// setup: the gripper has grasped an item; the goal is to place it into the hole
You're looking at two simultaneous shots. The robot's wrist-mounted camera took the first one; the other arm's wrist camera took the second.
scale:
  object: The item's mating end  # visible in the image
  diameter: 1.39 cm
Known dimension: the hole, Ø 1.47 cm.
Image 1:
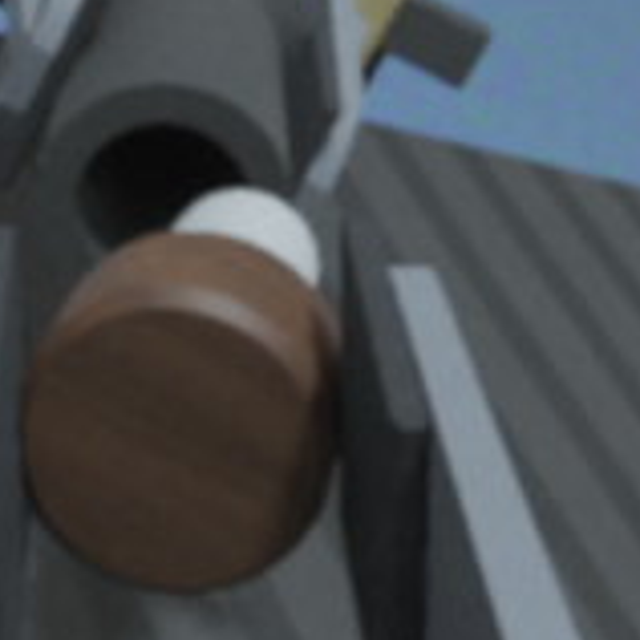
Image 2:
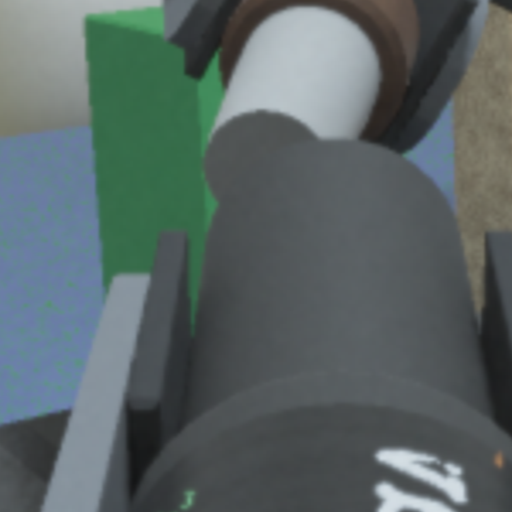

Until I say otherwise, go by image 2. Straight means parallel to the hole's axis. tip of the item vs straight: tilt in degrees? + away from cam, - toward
+3°
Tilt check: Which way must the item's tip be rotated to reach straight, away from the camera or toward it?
The tip must be rotated 3° toward the camera.
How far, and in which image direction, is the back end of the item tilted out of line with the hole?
9° to the right
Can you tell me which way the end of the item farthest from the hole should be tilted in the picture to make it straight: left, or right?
Left
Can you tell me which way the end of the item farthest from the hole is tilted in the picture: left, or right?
Right
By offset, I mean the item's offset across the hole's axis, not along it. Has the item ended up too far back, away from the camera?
No
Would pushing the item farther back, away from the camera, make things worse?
No
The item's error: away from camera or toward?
Toward the camera.
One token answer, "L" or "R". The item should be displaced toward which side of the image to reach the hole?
R
